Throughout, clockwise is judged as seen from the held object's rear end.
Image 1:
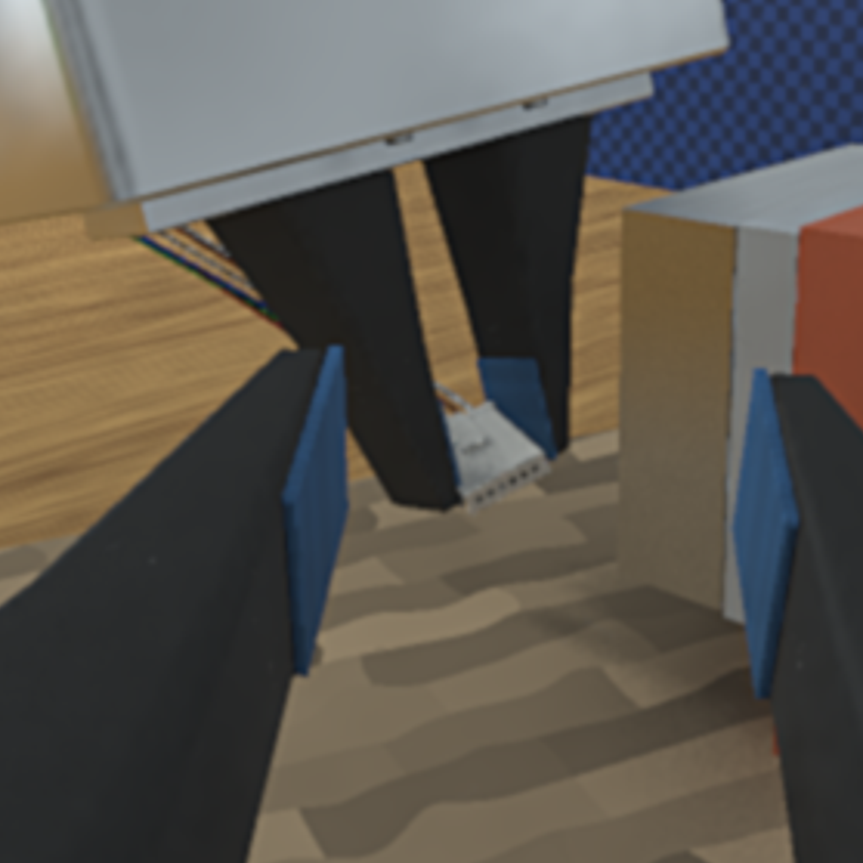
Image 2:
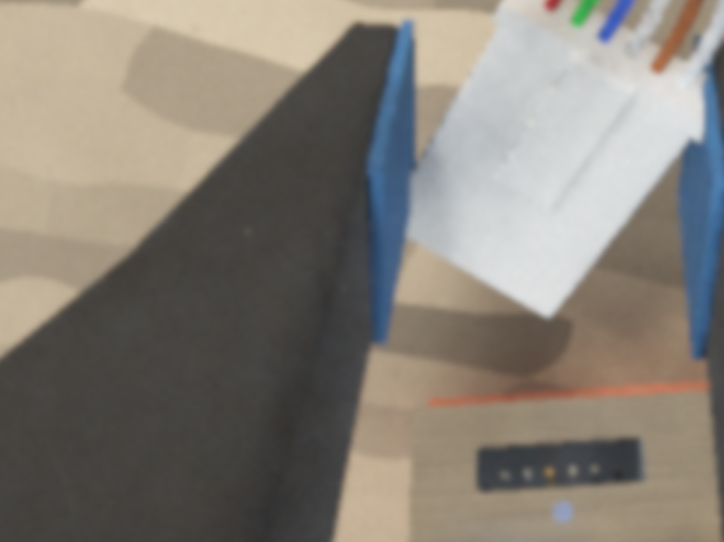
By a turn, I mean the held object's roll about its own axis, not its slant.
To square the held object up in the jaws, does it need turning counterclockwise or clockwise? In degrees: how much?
15.8 degrees counterclockwise
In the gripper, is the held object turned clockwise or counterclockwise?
Clockwise
